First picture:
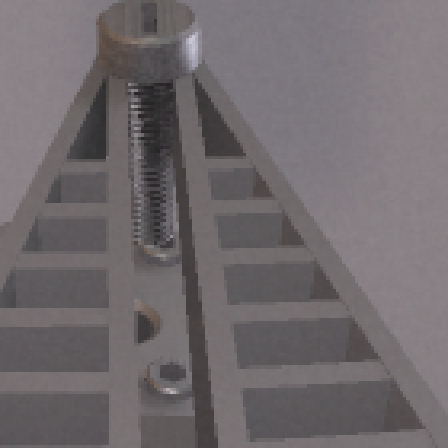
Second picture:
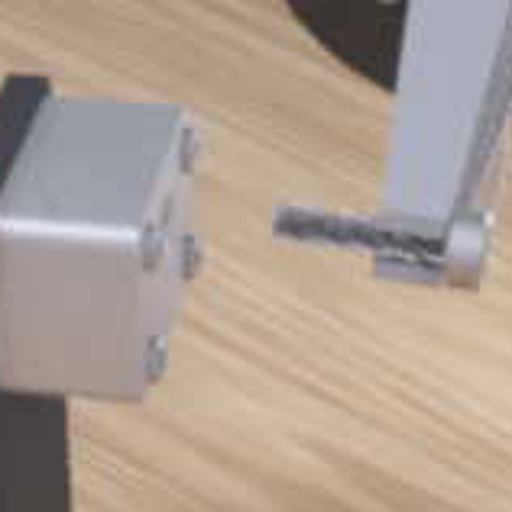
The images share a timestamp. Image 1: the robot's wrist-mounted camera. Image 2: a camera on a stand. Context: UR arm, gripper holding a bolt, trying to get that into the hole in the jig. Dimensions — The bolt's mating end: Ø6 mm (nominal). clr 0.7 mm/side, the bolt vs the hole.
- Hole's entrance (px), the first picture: [125, 321]
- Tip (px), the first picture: [149, 233]
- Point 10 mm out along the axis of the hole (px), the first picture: [132, 262]
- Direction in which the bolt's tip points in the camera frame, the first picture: [0.02, 0.90, 0.44]
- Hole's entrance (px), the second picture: [167, 223]
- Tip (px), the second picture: [275, 220]
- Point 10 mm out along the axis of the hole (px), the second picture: [237, 229]
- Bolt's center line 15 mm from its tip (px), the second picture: [380, 236]
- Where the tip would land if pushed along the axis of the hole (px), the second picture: [168, 211]
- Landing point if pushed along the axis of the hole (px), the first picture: [138, 324]
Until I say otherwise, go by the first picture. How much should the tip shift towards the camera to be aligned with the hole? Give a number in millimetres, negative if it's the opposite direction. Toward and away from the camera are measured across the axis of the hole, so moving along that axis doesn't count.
-0.5
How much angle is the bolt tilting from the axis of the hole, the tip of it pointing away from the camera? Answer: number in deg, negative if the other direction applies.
+1
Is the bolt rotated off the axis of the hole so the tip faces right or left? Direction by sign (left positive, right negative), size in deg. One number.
-5
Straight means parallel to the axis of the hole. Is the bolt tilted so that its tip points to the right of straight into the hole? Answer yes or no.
yes
